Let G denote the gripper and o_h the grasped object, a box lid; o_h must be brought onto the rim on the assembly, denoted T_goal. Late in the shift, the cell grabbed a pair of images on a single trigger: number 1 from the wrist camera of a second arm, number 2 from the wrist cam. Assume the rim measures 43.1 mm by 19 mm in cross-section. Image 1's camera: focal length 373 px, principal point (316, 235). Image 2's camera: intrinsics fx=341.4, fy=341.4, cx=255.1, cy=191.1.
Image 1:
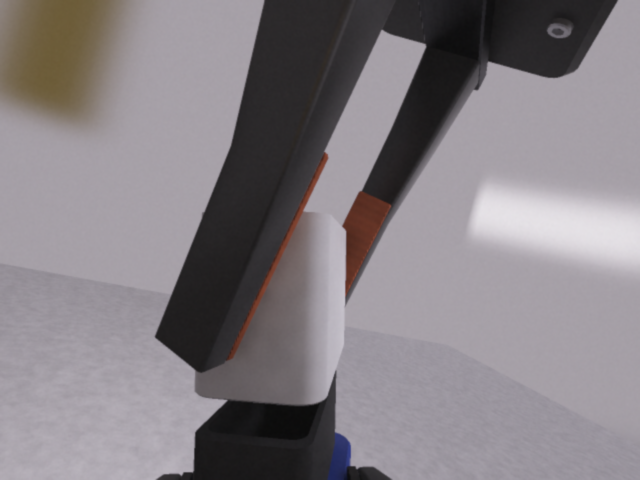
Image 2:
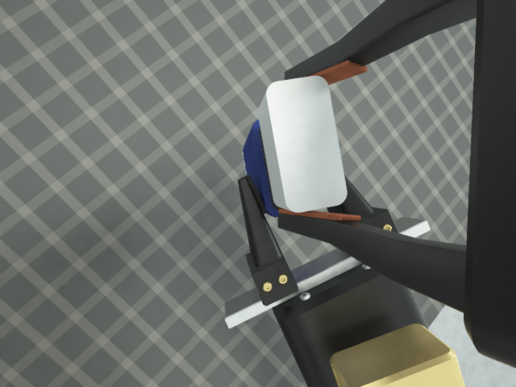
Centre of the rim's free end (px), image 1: (282, 393)
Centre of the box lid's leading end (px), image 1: (285, 361)
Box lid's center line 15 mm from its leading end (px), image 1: (287, 292)
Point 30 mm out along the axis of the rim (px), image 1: (286, 248)
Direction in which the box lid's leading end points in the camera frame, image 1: [-0.02, 1.00, -0.06]
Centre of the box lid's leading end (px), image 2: (290, 153)
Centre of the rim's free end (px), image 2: (290, 162)
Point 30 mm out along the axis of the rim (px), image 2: (306, 155)
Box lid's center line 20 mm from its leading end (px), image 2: (300, 147)
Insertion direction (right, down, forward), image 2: [-0.09, 0.00, 1.00]
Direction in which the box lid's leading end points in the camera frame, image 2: [-0.09, -0.01, 1.00]
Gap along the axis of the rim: 5 mm
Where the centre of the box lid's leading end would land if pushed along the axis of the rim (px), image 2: (288, 154)
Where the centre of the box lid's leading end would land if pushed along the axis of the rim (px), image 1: (284, 387)
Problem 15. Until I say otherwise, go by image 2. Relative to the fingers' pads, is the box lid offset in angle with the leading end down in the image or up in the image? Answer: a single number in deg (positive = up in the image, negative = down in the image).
0.4
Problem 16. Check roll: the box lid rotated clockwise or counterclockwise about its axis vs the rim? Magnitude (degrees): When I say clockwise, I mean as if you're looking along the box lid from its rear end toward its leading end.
0.0°
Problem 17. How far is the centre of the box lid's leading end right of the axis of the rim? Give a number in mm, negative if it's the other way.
-1
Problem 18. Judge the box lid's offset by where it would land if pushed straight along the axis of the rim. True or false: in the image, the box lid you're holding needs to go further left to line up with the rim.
False
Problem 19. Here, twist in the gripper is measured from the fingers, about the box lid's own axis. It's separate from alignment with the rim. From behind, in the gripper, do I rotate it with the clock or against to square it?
with
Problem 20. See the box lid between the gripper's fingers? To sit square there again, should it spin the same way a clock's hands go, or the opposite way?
It should spin the same way as a clock's hands, by 13.0°.
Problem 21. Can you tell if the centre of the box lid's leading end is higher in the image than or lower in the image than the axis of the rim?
Higher
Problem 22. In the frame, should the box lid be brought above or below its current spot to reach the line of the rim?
Below
